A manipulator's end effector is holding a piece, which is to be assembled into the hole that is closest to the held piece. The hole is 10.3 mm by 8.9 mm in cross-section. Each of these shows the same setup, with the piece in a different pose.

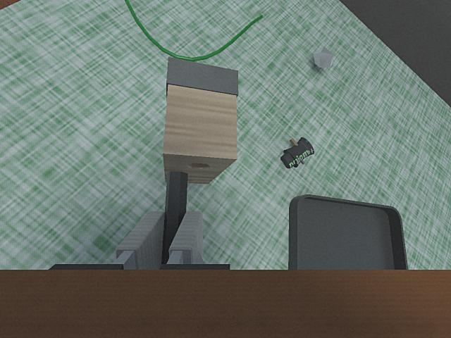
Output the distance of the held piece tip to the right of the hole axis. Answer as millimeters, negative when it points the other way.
-9

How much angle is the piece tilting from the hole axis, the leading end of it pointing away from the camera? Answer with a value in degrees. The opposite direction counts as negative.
0

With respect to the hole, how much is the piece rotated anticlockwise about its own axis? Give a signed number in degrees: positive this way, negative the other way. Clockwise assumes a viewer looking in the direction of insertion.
15

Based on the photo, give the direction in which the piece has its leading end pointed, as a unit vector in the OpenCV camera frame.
[0.00, -0.97, 0.23]

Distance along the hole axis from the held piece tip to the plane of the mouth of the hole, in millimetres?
4 mm

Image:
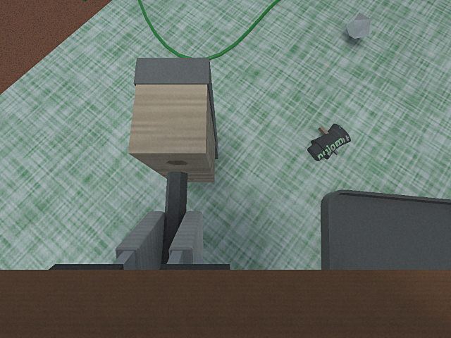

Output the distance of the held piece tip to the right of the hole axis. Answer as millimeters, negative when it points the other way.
0

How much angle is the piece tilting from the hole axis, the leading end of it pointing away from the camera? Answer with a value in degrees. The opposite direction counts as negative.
0

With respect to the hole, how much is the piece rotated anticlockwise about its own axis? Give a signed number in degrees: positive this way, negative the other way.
0

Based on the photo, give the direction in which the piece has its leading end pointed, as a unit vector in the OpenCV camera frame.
[0.00, -0.97, 0.23]

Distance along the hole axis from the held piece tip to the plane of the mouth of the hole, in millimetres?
4 mm

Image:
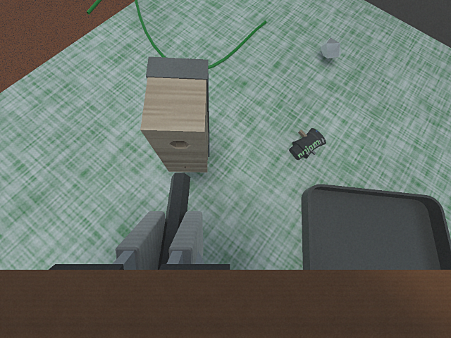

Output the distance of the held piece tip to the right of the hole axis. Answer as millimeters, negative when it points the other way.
2

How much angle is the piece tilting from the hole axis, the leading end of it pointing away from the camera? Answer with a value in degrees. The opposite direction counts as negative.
13

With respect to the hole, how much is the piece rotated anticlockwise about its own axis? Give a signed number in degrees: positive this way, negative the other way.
4

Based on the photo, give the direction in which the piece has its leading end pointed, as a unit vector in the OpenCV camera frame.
[-0.01, -0.85, 0.52]

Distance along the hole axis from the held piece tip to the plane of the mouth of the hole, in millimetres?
18 mm

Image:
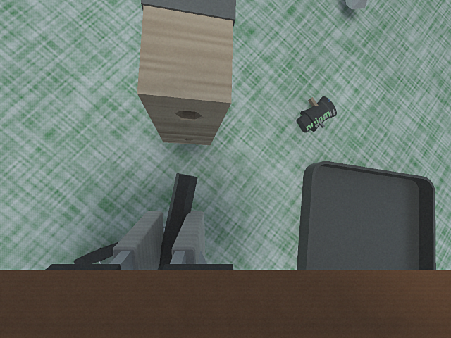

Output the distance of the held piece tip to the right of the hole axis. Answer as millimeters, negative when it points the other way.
0

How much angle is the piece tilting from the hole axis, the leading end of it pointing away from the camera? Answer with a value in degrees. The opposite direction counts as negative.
-6

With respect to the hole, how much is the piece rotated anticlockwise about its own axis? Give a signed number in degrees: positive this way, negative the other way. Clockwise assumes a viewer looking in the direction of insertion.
11

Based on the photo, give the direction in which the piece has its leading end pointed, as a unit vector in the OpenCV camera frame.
[0.20, -0.98, 0.04]

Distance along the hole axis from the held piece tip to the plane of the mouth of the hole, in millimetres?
22 mm

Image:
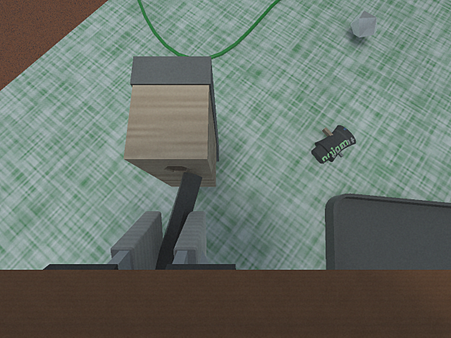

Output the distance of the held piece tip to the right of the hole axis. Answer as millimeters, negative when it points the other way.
6

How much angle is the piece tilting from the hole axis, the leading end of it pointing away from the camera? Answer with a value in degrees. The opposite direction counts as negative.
-3

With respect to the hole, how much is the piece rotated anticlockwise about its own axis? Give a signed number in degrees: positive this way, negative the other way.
9

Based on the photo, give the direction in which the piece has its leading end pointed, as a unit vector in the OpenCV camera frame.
[0.25, -0.94, 0.22]

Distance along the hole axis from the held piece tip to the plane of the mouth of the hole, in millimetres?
2 mm

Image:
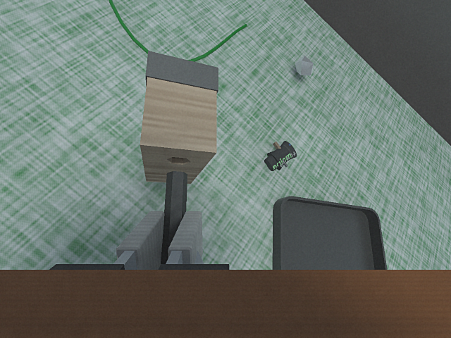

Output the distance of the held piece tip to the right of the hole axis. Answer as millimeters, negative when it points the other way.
0

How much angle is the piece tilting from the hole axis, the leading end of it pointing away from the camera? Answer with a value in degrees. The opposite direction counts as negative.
0

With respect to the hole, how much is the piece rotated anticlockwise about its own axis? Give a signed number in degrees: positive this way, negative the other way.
0

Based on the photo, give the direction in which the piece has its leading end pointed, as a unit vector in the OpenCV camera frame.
[-0.01, -0.96, 0.28]

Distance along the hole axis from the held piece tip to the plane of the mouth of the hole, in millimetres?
6 mm

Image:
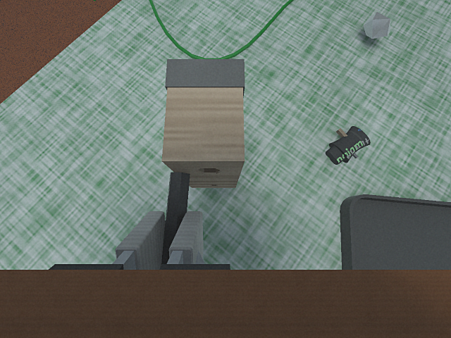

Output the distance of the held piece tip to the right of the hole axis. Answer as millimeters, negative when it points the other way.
-12

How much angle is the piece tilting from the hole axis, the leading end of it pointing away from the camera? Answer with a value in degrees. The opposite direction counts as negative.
-6

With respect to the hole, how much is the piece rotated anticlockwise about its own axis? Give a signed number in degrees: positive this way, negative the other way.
9

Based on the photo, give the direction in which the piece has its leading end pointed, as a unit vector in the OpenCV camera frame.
[0.06, -0.99, 0.15]

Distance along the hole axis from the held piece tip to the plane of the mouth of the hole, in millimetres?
1 mm

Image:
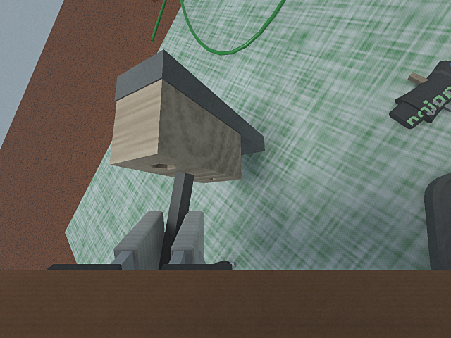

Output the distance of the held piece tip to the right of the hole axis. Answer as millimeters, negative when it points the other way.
9

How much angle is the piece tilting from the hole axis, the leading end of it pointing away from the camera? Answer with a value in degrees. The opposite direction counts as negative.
-6

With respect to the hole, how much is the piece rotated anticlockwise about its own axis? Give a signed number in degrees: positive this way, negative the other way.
-14

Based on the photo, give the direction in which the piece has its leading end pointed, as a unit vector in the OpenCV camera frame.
[0.14, -0.98, 0.14]

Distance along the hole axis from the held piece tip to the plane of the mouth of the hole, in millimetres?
3 mm
